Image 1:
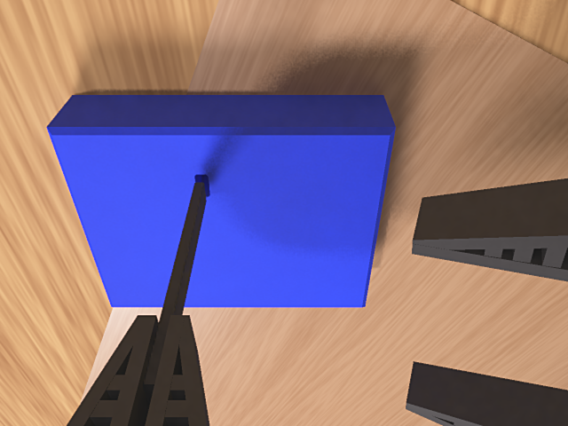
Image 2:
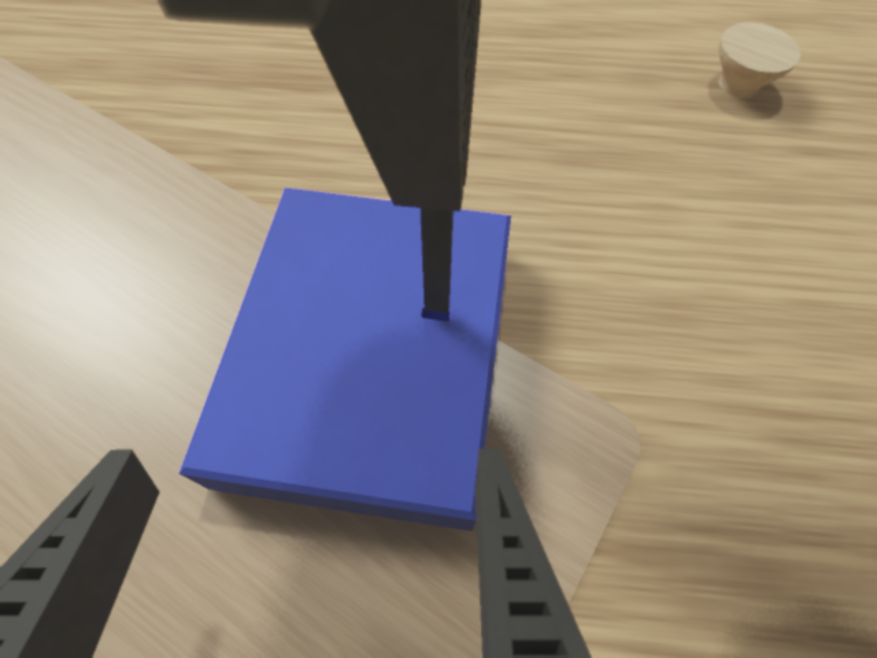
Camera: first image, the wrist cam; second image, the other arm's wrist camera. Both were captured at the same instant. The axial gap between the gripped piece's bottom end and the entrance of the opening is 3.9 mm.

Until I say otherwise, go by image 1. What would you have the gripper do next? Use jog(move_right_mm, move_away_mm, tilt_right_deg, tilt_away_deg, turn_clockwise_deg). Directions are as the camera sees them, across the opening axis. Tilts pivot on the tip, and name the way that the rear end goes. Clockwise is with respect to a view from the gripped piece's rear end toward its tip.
jog(0.1, 0.4, 0, 0, 0)
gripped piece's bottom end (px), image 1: [200, 192]
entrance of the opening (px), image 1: [202, 185]
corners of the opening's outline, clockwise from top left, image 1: [194, 174], [207, 174], [210, 196], [197, 196]
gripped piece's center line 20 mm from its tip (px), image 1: [189, 238]
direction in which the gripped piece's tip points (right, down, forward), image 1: [0.00, -0.63, 0.78]
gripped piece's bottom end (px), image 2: [437, 307]
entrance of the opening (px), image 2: [435, 313]
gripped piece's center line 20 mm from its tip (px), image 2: [437, 268]
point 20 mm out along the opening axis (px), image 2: [435, 277]
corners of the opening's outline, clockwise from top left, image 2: [422, 306], [450, 310], [448, 321], [420, 317]
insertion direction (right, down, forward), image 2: [-0.01, 0.46, 0.89]
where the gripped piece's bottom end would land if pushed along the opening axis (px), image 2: [437, 314]
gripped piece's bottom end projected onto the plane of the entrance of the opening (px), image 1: [202, 184]
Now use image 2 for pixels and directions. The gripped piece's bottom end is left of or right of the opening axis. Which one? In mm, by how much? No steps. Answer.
0.4 mm right
